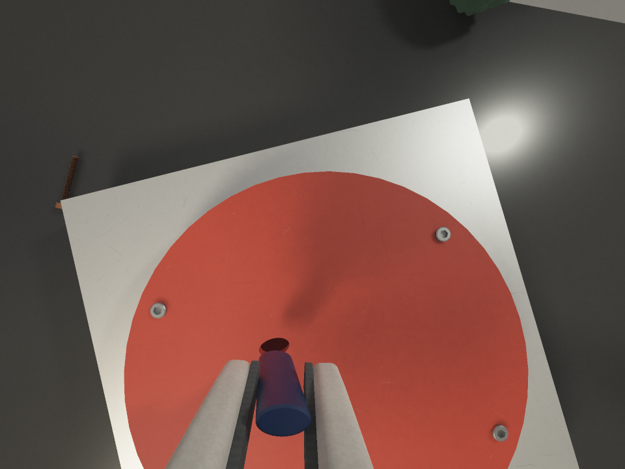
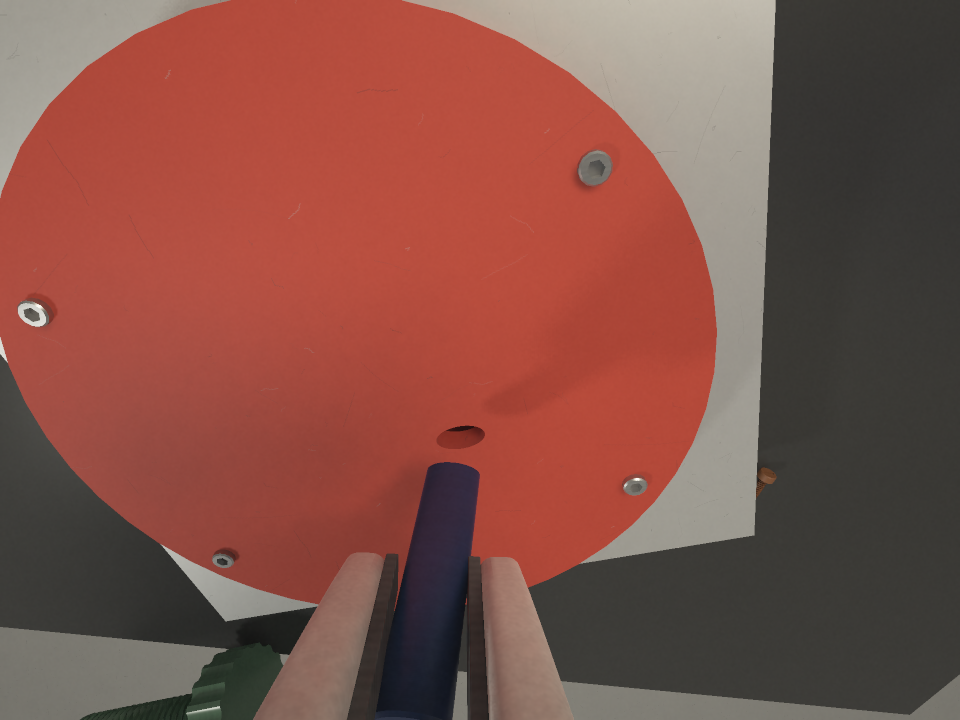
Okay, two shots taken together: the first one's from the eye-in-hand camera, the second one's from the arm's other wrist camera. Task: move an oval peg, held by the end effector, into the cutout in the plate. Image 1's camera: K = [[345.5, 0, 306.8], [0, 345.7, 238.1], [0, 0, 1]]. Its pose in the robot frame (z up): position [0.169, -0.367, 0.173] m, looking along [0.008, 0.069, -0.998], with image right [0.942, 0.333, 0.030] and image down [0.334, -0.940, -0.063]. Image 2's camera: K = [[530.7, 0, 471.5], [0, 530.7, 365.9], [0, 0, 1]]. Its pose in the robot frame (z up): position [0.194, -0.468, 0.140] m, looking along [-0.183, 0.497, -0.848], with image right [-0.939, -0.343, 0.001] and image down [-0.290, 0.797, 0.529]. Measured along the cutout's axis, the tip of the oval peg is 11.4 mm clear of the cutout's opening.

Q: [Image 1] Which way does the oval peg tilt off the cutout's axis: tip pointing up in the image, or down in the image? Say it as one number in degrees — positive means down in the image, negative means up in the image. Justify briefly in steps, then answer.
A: Tip at (275, 359)
30 mm back along its center line: (279, 393)
If it were straight, that would be at (267, 397)
The difference has a component of 4.0 px up in the image
At about 4.56 px/mm, that's 4.0 / 4.56 = 0.9 mm
Its back end leans asin(0.9 / 30) = 2° that way, so its tip points down in the image
Answer: 2

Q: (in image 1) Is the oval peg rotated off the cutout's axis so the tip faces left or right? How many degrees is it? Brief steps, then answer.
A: Tip at (275, 359)
30 mm back along its center line: (279, 393)
If it were straight, that would be at (267, 397)
The difference has a component of 12.7 px right
At about 4.45 px/mm, that's 12.7 / 4.45 = 2.9 mm
Its back end leans asin(2.9 / 30) = 6° that way, so its tip points left
Answer: Left, 6°

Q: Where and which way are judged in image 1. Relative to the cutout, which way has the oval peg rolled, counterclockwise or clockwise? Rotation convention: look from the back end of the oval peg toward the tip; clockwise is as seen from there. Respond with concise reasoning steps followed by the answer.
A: Across its tip, its midline runs from (260, 359) to (290, 359)
Matched to the cutout, that would run from (261, 364) to (289, 355)
So it's rolled about 17° clockwise
Answer: Clockwise
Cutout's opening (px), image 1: (274, 347)
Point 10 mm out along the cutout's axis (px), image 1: (272, 355)
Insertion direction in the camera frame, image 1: [-0.03, 0.06, 1.00]
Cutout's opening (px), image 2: (460, 437)
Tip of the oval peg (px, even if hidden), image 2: (453, 471)
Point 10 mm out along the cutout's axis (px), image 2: (459, 470)
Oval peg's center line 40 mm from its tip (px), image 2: (416, 687)
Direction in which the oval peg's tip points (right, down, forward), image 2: [0.09, -0.55, 0.83]
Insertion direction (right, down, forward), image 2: [0.00, -0.53, 0.85]
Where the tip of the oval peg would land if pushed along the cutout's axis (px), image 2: (455, 434)
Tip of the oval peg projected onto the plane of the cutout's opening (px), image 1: (277, 350)
